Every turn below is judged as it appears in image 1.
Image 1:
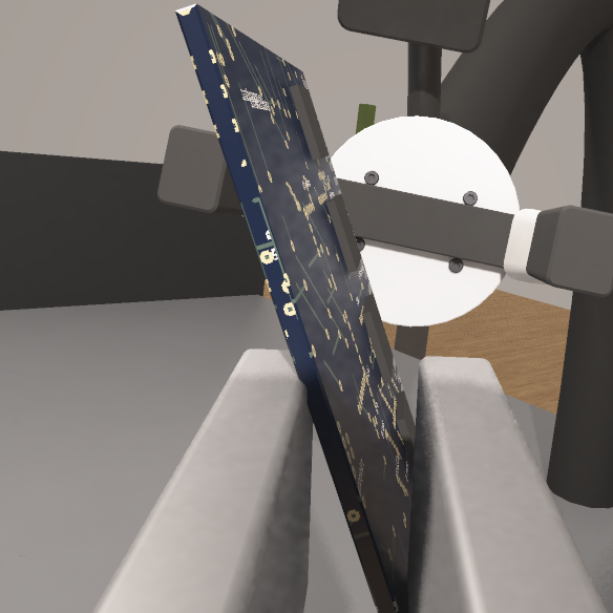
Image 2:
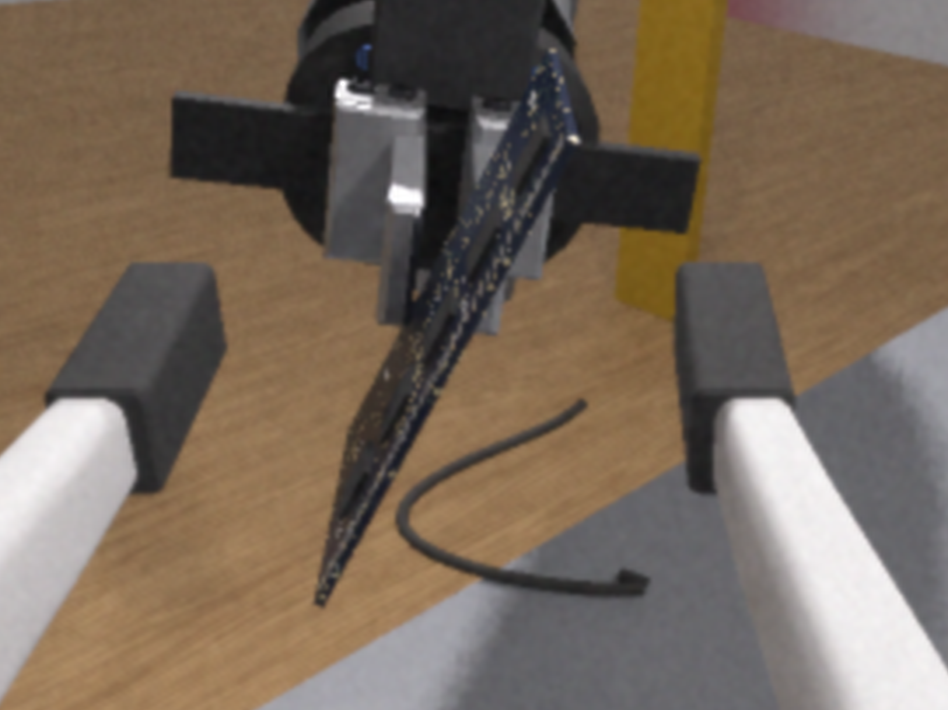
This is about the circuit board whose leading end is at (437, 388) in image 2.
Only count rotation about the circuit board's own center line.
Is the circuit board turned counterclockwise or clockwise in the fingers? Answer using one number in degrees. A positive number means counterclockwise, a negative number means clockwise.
+20
